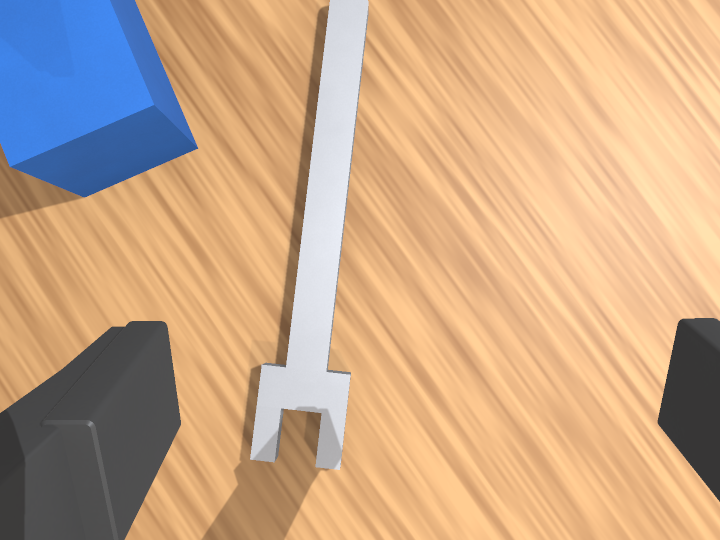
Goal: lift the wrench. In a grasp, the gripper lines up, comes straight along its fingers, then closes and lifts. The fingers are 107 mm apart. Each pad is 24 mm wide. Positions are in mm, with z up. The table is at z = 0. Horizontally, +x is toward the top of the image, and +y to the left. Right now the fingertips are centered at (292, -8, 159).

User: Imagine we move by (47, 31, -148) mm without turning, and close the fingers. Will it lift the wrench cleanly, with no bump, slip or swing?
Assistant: Yes.

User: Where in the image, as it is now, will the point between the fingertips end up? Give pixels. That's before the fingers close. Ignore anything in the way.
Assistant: (325, 243)

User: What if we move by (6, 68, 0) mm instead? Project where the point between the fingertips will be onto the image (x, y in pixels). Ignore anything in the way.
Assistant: (108, 346)

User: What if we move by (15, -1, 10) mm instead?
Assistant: (429, 302)
